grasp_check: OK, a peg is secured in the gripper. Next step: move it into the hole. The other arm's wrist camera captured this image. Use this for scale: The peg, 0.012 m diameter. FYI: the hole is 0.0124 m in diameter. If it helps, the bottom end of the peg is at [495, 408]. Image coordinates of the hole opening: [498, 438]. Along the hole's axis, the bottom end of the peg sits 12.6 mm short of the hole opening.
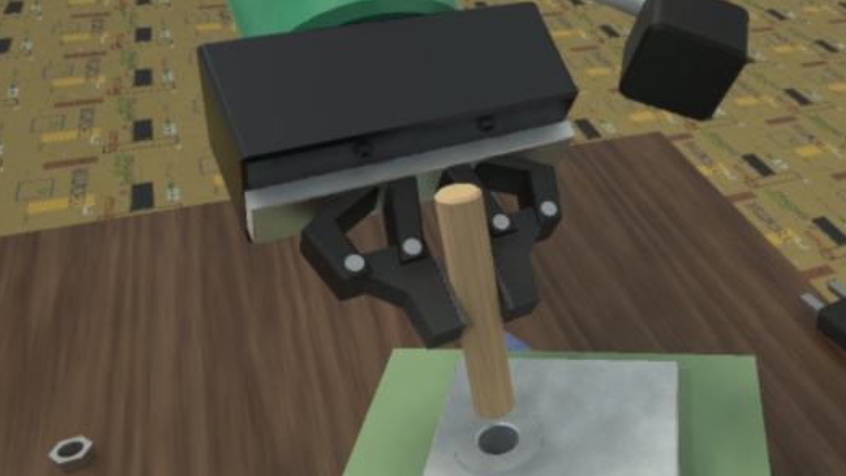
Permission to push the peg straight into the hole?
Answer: Not yet. Swing the peg's back end 3° right and 8° to the near side, pivoting on its bottom. Then guide it straight in.
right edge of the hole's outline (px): [518, 435]
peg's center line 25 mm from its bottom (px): [483, 339]
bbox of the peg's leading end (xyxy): [477, 398, 512, 419]
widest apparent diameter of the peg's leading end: 35 px
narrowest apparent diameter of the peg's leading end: 20 px
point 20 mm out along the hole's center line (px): [493, 390]
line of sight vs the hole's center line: 44°
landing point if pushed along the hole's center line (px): [497, 438]
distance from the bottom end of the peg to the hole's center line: 0.1 mm
